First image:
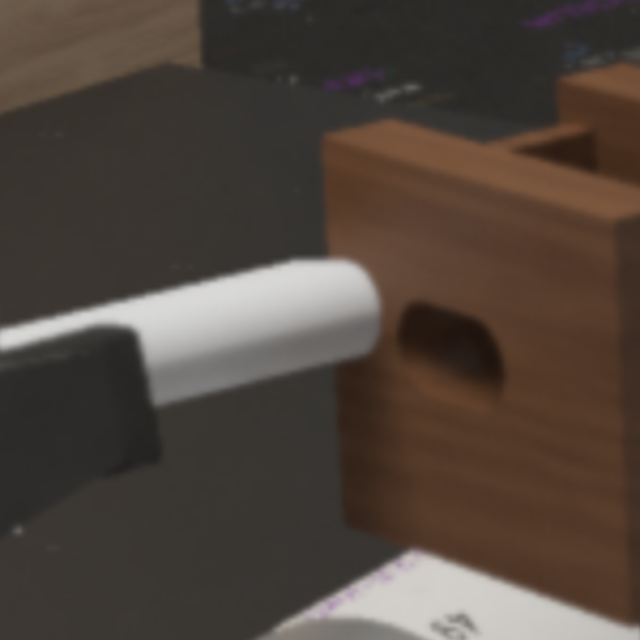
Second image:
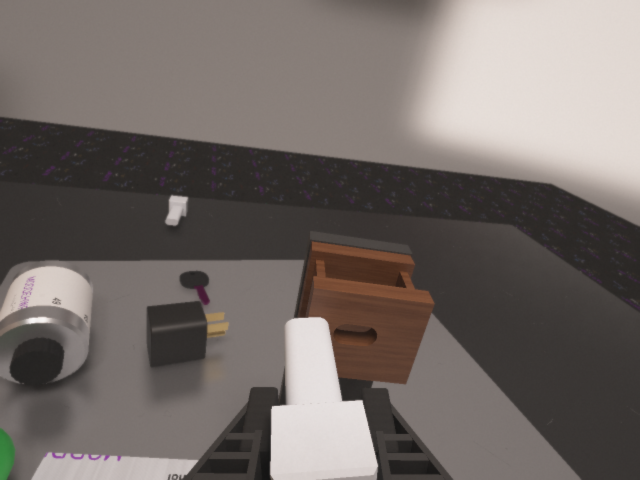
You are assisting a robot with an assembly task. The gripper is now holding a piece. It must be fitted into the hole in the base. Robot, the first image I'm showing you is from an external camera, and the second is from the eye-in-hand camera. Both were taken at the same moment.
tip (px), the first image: (326, 308)
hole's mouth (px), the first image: (450, 355)
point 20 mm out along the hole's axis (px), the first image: (255, 408)
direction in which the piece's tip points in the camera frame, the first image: [0.78, -0.21, 0.58]
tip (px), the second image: (306, 328)
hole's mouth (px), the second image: (355, 335)
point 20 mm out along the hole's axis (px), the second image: (363, 380)
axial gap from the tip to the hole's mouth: 0.5 mm
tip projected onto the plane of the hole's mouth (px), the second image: (306, 327)
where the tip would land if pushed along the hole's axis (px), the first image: (331, 307)

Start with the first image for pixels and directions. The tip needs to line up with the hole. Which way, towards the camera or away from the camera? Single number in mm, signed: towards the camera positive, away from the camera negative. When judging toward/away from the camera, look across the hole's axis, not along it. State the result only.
15.0

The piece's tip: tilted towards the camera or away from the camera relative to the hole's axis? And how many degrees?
3° away

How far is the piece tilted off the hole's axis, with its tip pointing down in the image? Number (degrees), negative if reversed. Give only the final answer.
1

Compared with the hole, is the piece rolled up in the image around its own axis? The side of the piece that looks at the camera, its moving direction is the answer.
yes

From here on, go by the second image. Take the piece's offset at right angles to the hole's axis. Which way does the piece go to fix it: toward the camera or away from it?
Away from the camera, 5.3 mm.

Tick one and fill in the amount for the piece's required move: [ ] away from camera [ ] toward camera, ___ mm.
Away from camera, 5.3 mm
